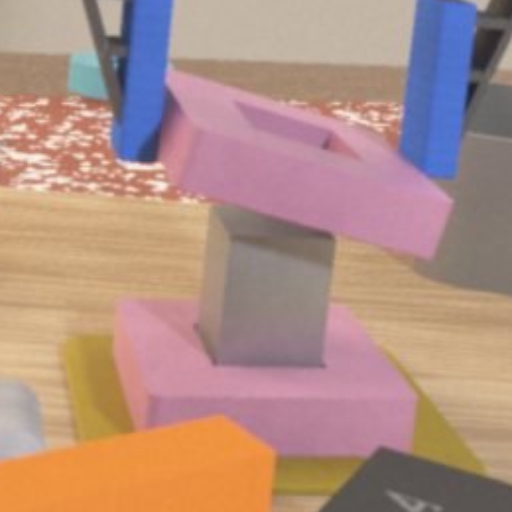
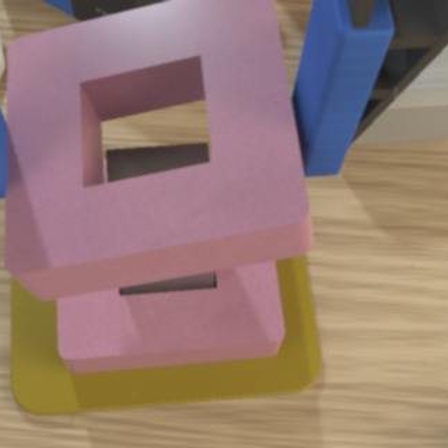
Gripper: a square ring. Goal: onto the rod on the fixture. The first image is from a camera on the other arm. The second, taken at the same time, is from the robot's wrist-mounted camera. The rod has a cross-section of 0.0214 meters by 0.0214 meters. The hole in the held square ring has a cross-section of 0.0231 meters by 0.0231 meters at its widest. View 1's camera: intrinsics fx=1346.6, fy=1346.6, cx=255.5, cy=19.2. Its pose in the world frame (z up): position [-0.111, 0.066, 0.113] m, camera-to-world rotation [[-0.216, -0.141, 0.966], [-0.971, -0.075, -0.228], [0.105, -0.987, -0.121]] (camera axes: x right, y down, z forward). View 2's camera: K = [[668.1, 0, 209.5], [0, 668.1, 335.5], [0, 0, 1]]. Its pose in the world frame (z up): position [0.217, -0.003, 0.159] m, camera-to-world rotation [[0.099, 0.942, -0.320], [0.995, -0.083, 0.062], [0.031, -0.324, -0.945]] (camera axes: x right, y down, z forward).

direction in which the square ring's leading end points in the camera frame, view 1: [-0.33, 0.94, 0.11]
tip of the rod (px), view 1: (271, 221)
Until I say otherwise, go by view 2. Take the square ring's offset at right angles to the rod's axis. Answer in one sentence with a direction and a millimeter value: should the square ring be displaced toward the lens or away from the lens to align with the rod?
It should be displaced 2.1 mm toward the lens.
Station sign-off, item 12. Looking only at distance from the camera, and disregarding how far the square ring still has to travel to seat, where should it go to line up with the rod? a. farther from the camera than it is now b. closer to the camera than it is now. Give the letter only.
b
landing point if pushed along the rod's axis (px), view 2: (162, 181)
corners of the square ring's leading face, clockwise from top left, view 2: (34, 80), (276, 24), (315, 253), (34, 303)
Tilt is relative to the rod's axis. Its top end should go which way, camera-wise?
Toward the camera.
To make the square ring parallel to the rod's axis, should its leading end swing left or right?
left
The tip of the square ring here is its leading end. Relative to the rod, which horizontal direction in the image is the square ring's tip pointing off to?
Right
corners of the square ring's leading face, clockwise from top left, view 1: (136, 115), (357, 180), (435, 263), (172, 189)
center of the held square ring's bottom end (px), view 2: (160, 158)
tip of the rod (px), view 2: (160, 190)
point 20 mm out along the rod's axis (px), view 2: (156, 130)
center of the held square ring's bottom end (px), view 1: (276, 184)
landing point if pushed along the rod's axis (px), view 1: (271, 224)
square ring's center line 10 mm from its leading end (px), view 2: (145, 126)
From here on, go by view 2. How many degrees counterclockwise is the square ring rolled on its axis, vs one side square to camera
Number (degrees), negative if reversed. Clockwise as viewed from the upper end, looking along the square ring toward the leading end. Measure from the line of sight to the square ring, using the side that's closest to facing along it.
-17
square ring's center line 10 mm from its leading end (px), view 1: (292, 137)
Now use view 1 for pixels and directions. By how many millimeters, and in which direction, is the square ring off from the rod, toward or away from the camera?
2.1 mm toward the camera
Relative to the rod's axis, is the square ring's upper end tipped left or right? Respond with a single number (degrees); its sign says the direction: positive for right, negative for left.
13
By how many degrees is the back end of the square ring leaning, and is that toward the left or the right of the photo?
13°, toward the right.
